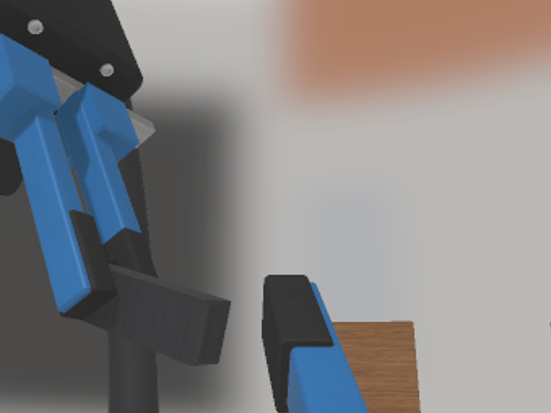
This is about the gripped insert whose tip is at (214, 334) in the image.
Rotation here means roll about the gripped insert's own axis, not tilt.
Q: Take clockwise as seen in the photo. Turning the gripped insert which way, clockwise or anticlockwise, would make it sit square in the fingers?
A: clockwise

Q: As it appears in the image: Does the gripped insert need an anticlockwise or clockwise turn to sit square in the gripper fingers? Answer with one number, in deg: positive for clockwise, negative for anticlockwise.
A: 8.1

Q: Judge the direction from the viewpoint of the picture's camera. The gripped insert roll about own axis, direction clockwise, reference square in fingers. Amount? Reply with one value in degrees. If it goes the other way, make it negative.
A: -8.1
